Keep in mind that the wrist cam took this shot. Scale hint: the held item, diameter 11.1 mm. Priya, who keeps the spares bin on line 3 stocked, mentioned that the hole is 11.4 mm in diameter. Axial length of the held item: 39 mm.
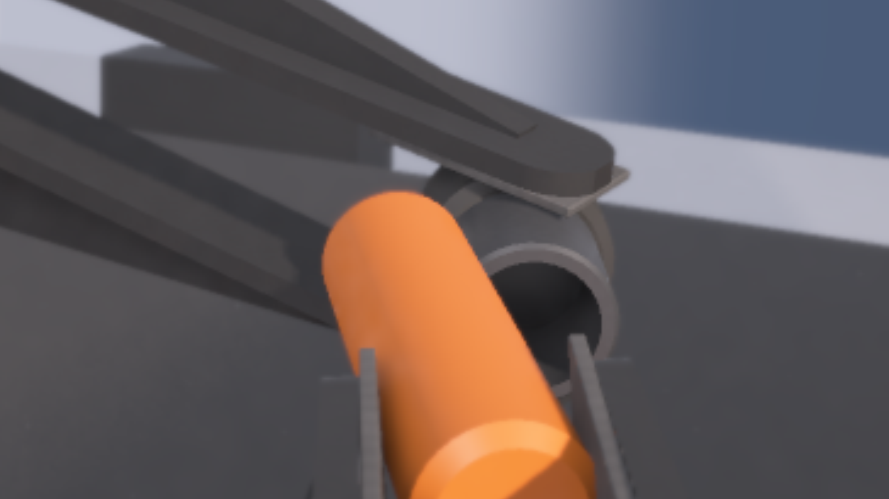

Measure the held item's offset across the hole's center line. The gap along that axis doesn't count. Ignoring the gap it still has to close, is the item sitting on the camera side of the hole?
Yes
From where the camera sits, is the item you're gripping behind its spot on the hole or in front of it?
In front
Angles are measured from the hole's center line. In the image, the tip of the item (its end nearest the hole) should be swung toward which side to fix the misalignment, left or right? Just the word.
right
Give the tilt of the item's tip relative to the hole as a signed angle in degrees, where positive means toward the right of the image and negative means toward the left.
-8°
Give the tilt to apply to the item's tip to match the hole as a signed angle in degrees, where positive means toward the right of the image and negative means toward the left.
+8°
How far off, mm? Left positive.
10.1 mm
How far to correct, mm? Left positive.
-10.1 mm
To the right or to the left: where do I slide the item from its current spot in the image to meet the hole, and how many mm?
To the right, 10.1 mm
